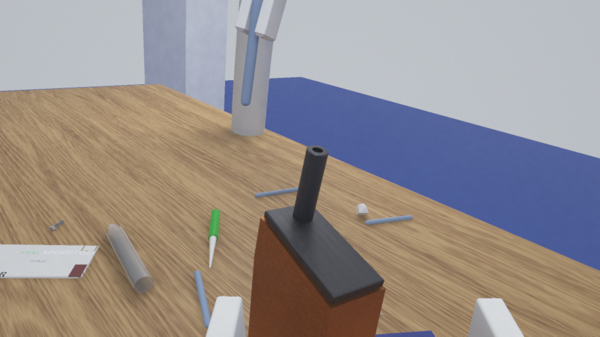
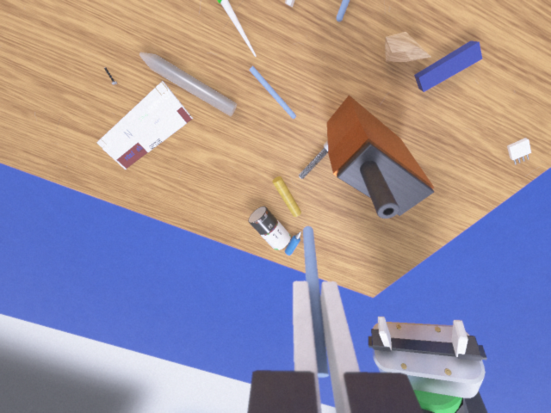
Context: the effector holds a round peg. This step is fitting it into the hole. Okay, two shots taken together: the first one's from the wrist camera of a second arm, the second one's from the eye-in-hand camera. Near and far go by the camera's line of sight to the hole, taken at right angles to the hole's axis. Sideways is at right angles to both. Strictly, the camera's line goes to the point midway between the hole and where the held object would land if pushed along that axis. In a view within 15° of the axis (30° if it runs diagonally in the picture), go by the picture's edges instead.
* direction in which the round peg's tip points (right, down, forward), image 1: [-0.18, 0.87, 0.47]
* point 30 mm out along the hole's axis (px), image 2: [409, 257]
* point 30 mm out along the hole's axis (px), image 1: [330, 94]
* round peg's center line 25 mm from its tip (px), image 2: [311, 269]
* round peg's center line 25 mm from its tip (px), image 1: [250, 59]
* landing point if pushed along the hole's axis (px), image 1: [242, 124]
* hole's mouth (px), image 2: [388, 211]
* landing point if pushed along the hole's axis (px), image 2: [306, 213]
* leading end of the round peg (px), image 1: [245, 105]
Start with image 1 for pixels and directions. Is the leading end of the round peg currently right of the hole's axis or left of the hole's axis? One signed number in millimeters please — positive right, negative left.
-41.3
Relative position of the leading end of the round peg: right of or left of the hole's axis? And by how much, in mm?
41.3 mm left
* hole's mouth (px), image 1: [317, 150]
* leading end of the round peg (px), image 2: [307, 227]
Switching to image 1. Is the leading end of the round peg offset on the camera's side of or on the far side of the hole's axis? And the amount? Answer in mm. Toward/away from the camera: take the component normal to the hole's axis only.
16.5 mm to the far side
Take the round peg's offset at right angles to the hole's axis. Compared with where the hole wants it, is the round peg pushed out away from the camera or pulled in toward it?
Pushed out
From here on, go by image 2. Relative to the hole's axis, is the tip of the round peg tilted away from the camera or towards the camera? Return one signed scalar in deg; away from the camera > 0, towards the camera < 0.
0.0
